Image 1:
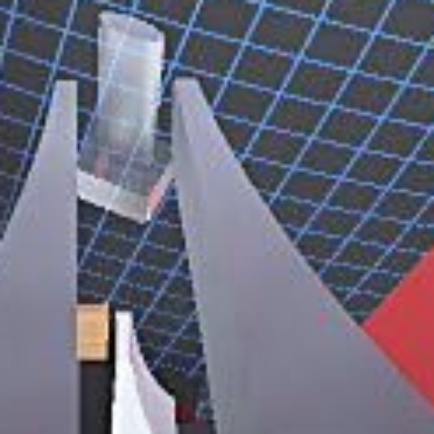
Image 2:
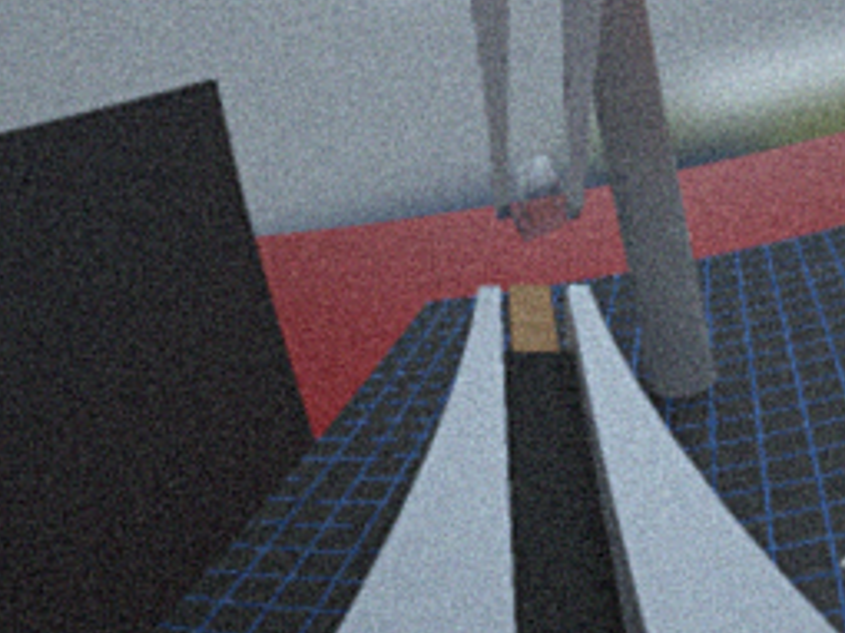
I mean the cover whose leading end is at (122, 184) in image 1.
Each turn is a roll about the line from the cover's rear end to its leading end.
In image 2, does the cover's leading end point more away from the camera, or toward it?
Toward
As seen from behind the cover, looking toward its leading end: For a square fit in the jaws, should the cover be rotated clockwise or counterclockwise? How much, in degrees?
Counterclockwise, 28°
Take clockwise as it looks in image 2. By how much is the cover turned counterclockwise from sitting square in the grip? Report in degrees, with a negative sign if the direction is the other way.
28
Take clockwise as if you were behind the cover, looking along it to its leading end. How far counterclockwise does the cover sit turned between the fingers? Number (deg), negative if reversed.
-28
